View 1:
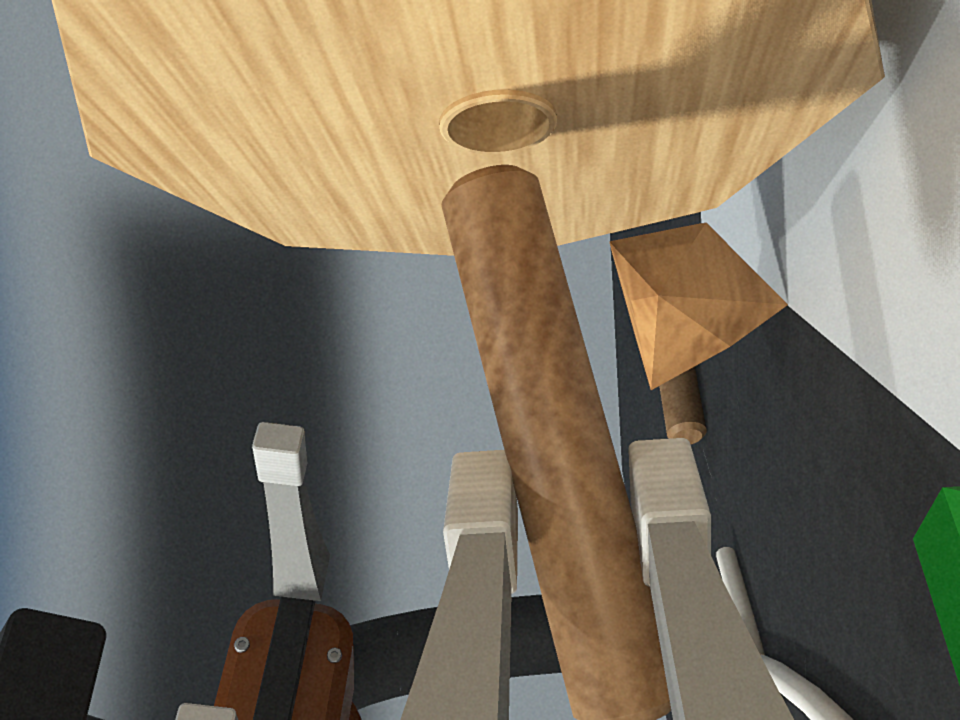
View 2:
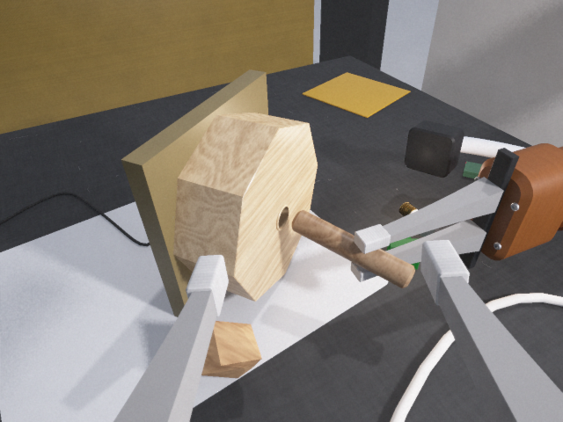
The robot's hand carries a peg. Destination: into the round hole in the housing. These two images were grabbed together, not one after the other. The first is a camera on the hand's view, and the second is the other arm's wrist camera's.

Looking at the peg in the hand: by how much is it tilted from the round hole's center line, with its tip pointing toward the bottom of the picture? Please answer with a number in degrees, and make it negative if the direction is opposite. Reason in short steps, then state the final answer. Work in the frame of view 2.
Tip at (295, 218)
50 mm back along its center line: (367, 256)
If it were straight, that would be at (372, 241)
The difference has a component of 15.8 px toward the bottom of the picture
At about 1.67 px/mm, that's 15.8 / 1.67 = 9.5 mm
Its tail end leans asin(9.5 / 50) = 11° that way, so its tip points toward the top of the picture
=> -11

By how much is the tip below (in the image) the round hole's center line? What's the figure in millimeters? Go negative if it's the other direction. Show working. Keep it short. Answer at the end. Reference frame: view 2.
Tip at (295, 218), round hole at (283, 217)
Gap along the axis ≈ 8.6 mm
Pushed straight in, it lands at (283, 215)
Its miss has a component of 2.5 px toward the top of the picture
Scale that way ≈ 1.54 px/mm
Offset = 2.5 / 1.54 = 1.6 mm
=> -1.6

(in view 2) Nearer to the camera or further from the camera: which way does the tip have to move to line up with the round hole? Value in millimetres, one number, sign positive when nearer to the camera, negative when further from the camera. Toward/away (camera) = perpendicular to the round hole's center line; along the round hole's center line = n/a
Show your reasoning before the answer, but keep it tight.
View 2: tip at (295, 218), round hole at (283, 217)
View 1: tip at (486, 181), round hole at (498, 128)
Let g be the gap along the axis, d the offset away from view 2's camera, and s the offset downward in view 2
s ≈ -1.6 mm
In view 2 it looks 7.5 mm out along the axis: 0.94 g + 0.34 d = 7.5
In view 1 it looks 7.6 mm out along the axis: 0.88 g - 0.36 d + 0.31 s = 7.6
Solving: g = 8.6 mm, d = -1.6 mm
=> -1.6

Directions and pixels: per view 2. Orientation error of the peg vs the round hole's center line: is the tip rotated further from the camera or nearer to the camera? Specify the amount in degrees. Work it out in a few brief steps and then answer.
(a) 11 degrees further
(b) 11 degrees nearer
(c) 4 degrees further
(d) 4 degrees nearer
If it were straight, the peg would be seen about 72° from end-on
It's seen about 76° from end-on
Its tail end leans 76 - 72 = 4° further from the camera, so its tip points nearer to the camera
=> d
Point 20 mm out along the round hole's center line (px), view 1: (505, 252)
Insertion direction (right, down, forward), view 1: [-0.05, -0.97, 0.25]
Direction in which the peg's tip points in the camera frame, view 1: [-0.25, -0.95, 0.19]
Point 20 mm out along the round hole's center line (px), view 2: (312, 226)
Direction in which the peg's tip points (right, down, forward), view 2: [-0.85, -0.44, 0.28]
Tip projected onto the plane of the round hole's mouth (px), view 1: (483, 129)

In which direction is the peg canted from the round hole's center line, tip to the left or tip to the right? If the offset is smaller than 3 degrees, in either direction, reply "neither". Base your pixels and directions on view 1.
Left

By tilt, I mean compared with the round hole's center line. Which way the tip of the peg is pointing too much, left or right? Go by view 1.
It points too much to the left.
